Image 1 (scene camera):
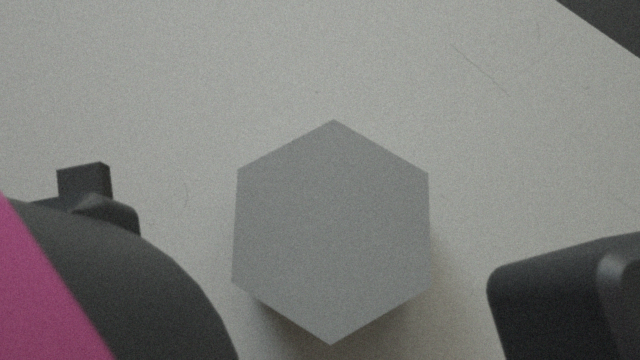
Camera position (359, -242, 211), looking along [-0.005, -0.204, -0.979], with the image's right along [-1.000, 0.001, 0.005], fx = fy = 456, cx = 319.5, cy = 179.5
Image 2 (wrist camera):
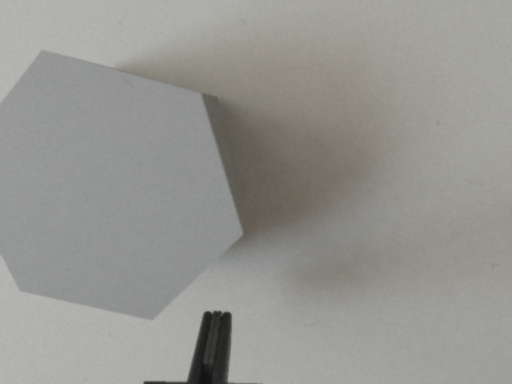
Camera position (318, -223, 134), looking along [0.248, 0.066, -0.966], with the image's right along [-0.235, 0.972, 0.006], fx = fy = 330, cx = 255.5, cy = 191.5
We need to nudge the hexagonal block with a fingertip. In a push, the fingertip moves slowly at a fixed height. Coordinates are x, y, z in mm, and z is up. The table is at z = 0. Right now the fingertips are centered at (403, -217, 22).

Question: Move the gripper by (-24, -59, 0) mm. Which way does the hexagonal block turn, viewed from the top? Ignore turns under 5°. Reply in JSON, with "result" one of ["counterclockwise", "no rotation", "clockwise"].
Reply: {"result": "clockwise"}

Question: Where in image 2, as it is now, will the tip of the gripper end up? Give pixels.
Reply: (72, 240)

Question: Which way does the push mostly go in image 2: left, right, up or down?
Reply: left

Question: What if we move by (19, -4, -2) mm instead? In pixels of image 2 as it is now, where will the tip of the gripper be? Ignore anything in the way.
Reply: (199, 360)

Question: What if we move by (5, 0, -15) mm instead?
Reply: (218, 315)
